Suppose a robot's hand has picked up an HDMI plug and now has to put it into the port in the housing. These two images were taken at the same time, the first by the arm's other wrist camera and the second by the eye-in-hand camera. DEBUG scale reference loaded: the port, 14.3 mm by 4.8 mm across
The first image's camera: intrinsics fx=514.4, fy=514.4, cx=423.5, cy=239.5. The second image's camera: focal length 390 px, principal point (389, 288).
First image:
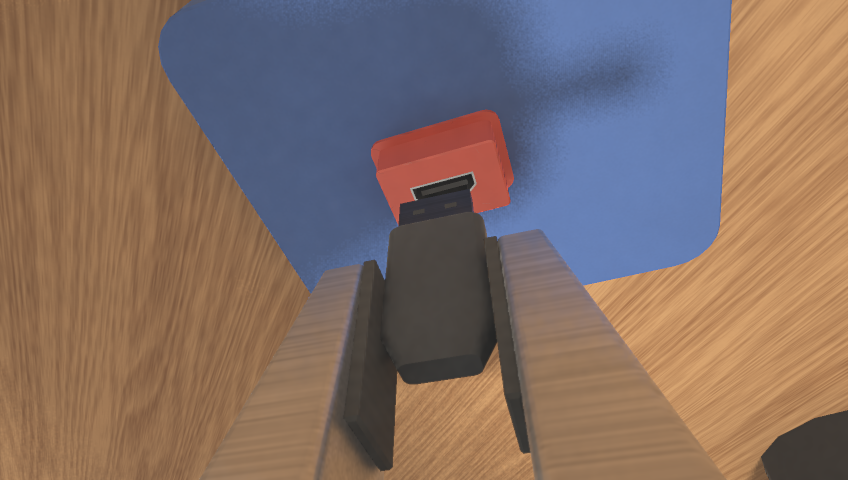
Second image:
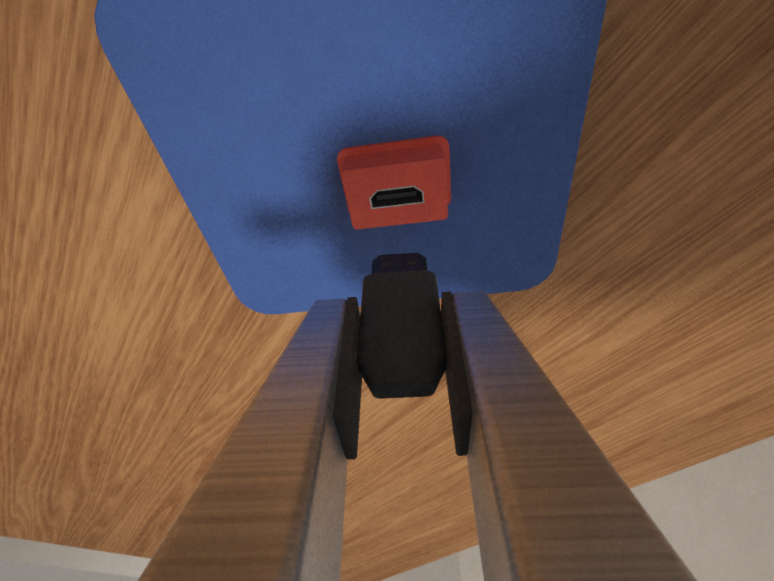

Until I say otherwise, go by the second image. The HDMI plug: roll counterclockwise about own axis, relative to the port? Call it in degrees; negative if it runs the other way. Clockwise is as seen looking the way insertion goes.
-3
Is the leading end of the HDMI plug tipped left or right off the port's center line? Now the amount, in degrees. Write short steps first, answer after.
Leading end at (399, 260)
30 mm back along its center line: (401, 351)
If it were straight, that would be at (401, 351)
The difference has a component of 0.0 px right
At about 4.93 px/mm, that's 0.0 / 4.93 = 0.0 mm
Its tail end leans asin(0.0 / 30) = 0° that way
Answer: 0°
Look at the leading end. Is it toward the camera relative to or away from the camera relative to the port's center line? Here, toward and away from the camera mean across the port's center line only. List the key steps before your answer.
The second image: leading end at (399, 260), port at (396, 197)
The first image: leading end at (437, 204), port at (444, 189)
Let g be the gap along the axis, d the offset away from the second image's camera, and s the offset to the right in the second image
s ≈ 0.2 mm
In the second image it looks 16.0 mm out along the axis: 0.48 g + 0.88 d = 16.0
In the first image it looks 2.9 mm out along the axis: 0.56 g - 0.82 d + 0.13 s = 2.9
Solving: g = 17.7 mm, d = 8.6 mm
Answer: Away
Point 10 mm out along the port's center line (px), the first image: (445, 215)
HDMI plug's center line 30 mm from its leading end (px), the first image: (439, 319)
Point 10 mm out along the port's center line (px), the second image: (397, 216)
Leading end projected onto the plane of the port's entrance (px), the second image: (397, 223)
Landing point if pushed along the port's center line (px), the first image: (436, 158)
